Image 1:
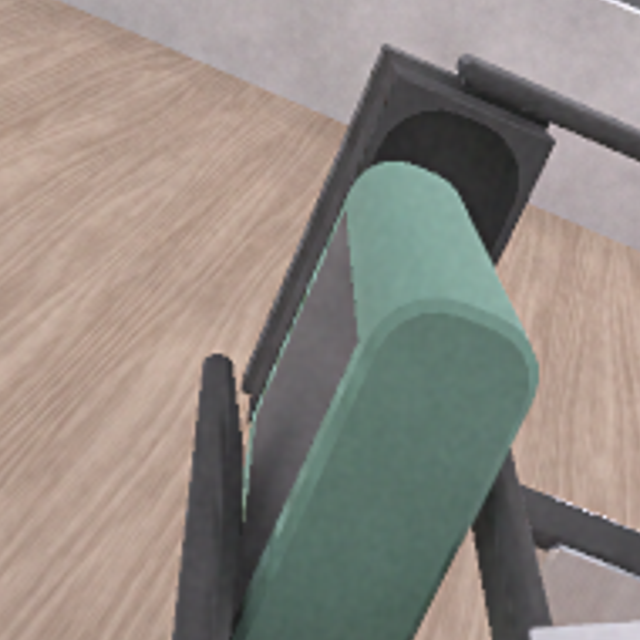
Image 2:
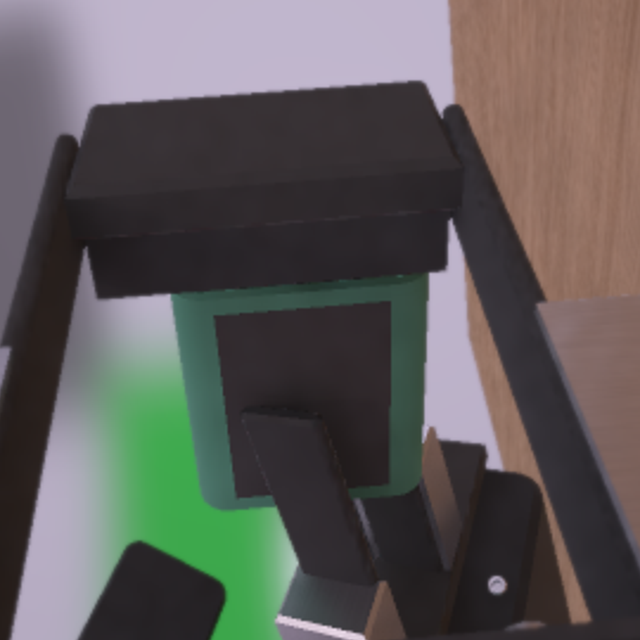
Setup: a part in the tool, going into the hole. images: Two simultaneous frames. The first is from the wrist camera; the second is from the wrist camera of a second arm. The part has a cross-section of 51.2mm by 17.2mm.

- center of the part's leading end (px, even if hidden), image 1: (353, 324)
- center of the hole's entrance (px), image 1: (396, 287)
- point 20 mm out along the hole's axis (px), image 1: (405, 330)
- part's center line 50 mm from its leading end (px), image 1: (367, 479)
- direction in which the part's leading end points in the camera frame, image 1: [-0.04, -0.32, 0.95]
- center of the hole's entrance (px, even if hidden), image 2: (269, 239)
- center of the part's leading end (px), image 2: (298, 258)
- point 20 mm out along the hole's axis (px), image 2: (275, 320)
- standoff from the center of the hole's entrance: 9 mm
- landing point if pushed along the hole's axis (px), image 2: (296, 220)
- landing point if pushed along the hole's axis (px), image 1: (352, 304)

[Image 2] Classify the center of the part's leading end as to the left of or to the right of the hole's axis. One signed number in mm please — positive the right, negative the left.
5

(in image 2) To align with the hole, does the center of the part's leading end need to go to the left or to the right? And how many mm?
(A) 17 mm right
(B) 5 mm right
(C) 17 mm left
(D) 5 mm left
D

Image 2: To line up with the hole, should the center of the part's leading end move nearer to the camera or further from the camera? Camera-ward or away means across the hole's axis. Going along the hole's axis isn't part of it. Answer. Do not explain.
nearer

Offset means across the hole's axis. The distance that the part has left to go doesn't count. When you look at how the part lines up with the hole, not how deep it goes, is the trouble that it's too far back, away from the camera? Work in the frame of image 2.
Yes

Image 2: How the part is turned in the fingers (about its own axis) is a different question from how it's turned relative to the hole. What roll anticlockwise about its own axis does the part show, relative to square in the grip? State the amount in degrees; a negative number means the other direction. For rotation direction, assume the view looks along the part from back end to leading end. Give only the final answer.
-26

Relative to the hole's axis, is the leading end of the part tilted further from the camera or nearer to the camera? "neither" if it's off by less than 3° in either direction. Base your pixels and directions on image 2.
neither

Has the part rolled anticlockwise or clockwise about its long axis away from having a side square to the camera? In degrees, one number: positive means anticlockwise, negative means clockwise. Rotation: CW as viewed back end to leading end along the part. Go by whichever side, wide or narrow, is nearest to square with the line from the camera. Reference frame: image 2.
-2
